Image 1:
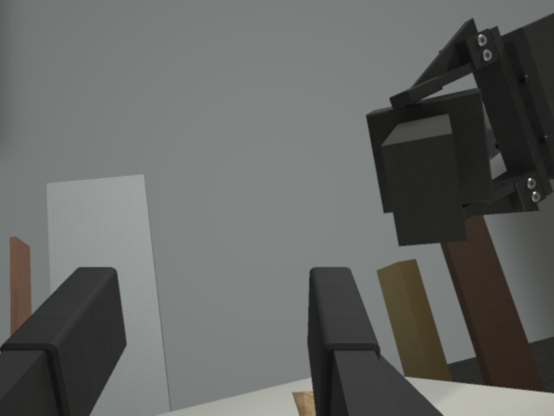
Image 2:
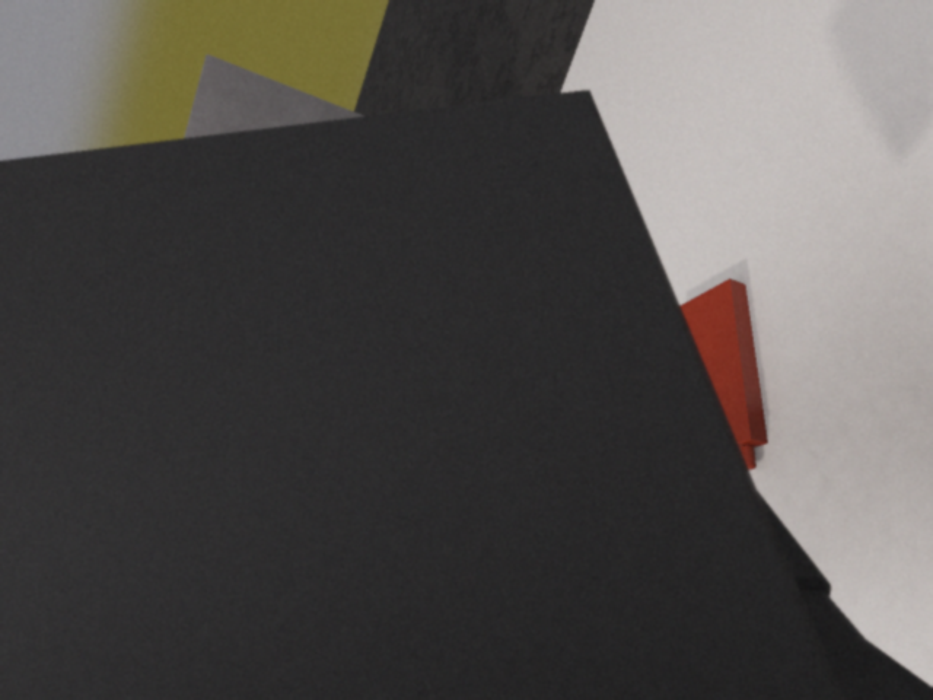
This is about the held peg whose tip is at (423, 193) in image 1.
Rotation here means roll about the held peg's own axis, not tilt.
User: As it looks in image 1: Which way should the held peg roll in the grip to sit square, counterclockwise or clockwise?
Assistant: counterclockwise

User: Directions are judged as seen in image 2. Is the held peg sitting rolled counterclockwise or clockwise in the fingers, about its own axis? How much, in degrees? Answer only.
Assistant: counterclockwise, 11°
